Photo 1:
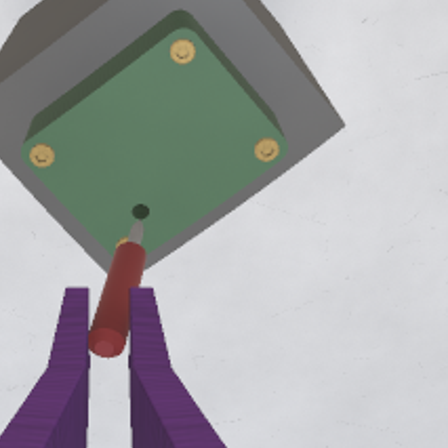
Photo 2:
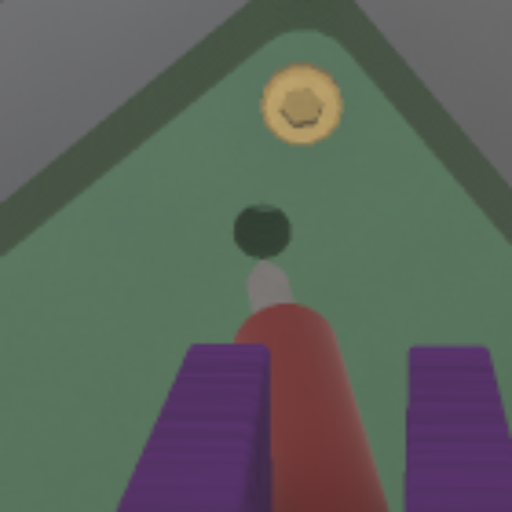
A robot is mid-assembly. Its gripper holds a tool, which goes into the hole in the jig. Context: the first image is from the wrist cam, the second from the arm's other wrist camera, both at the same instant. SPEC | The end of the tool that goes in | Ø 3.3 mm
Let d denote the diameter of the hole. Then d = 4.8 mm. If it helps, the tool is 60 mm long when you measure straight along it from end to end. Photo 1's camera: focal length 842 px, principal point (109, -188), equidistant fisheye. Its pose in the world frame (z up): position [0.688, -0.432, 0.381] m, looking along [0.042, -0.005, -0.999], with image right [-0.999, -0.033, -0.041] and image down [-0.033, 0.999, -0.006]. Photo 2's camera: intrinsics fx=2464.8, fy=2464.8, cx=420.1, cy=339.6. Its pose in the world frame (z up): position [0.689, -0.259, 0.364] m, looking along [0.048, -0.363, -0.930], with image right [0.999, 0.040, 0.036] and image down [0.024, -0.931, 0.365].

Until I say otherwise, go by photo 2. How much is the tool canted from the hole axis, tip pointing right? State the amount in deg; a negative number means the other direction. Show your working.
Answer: Tip at (262, 262)
30 mm back along its center line: (299, 408)
If it were straight, that would be at (251, 408)
The difference has a component of 47.2 px right
At about 14.44 px/mm, that's 47.2 / 14.44 = 3.3 mm
Its back end leans asin(3.3 / 30) = 6° that way, so its tip points left
Final answer: -6
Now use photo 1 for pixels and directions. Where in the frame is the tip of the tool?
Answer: (139, 220)
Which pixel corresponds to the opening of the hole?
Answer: (140, 211)
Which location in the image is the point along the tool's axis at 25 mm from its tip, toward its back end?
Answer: (127, 265)
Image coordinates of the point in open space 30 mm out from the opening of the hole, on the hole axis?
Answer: (139, 265)
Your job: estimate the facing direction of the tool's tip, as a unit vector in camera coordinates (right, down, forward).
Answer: [0.15, 0.01, 0.99]
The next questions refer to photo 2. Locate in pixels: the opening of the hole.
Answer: (262, 231)
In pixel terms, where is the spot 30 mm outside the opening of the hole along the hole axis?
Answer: (252, 367)
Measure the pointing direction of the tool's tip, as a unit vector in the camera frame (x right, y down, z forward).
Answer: [-0.14, -0.37, 0.92]
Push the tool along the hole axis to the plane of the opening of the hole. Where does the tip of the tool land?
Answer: (264, 237)
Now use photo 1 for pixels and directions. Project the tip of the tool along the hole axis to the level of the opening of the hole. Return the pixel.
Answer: (140, 210)
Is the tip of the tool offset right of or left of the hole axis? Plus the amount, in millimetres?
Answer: 0.1 mm left
